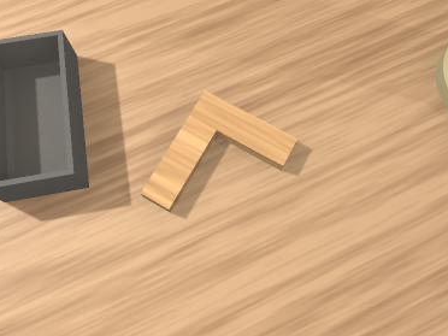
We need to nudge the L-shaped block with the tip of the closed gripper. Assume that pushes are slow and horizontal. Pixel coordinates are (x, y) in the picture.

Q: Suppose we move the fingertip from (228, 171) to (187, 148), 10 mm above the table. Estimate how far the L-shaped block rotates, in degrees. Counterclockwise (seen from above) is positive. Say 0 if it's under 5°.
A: -10
